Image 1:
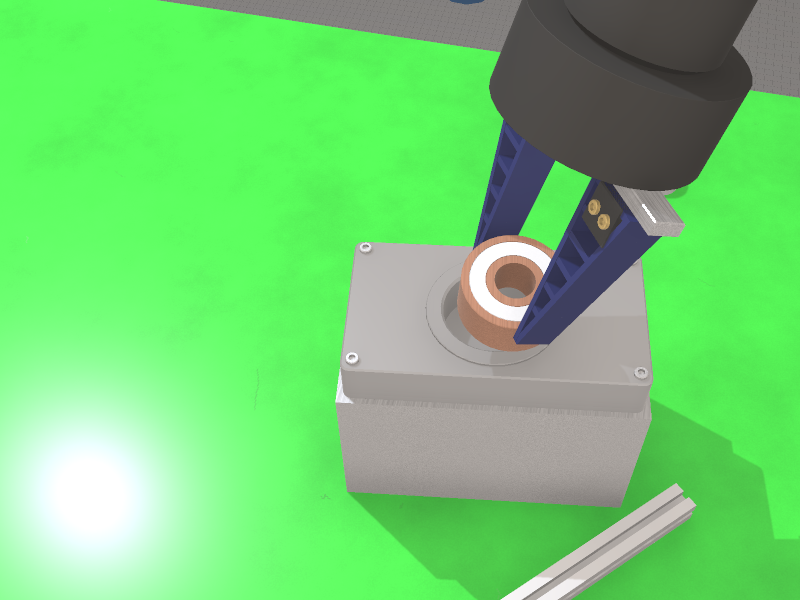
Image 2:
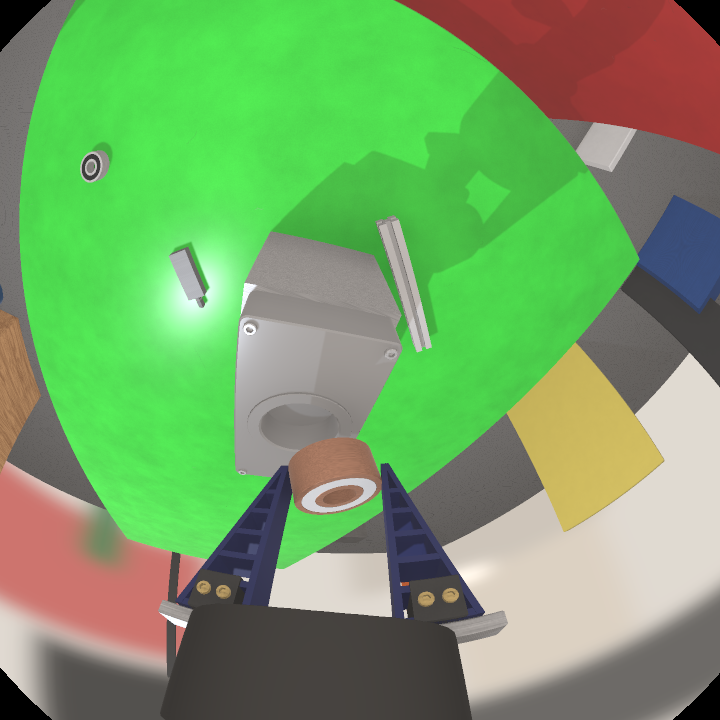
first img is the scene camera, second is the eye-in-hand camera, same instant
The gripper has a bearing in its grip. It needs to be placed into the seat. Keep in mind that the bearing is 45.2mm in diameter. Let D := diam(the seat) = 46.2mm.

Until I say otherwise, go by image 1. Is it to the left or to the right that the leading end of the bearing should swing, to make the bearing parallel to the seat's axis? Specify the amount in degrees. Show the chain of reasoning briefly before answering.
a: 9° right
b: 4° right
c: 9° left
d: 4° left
Leading end at x=509, y=304
20 mm back along its center line: x=515, y=281
If it were straight, that would be at x=512, y=275
The difference has a component of 3.1 px to the right
At about 2.42 px/mm, that's 3.1 / 2.42 = 1.3 mm
Its tail end leans asin(1.3 / 20) = 4° that way, so its leading end points to the left
=> b

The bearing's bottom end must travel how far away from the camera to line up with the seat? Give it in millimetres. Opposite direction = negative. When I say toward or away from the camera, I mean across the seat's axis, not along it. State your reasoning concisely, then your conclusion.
Image 1: leading end at x=509, y=304, seat at x=493, y=308
Image 2: leading end at x=330, y=462, seat at x=299, y=430
Let g be the gap along the axis, d the offset away from image 1's camera, and s the offset to the right in image 1
s ≈ 6.8 mm
In image 1 it looks 2.3 mm out along the axis: 0.61 g + 0.8 d - 0.01 s = 2.3
In image 2 it looks 17.2 mm out along the axis: 0.81 g - 0.13 d - 0.57 s = 17.2
Solving: g = 23.6 mm, d = -15.0 mm
=> 15.0

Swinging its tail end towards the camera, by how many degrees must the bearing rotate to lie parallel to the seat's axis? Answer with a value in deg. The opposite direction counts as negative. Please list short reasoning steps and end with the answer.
Leading end at x=509, y=304
20 mm back along its center line: x=515, y=281
If it were straight, that would be at x=512, y=275
The difference has a component of 5.3 px nearer to the camera
At about 1.87 px/mm, that's 5.3 / 1.87 = 2.8 mm
Its tail end leans asin(2.8 / 20) = 8° that way, so its leading end points further from the camera
=> -8
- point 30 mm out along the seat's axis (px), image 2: x=300, y=475
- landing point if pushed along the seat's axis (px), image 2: x=327, y=427
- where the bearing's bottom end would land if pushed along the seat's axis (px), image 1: x=505, y=336
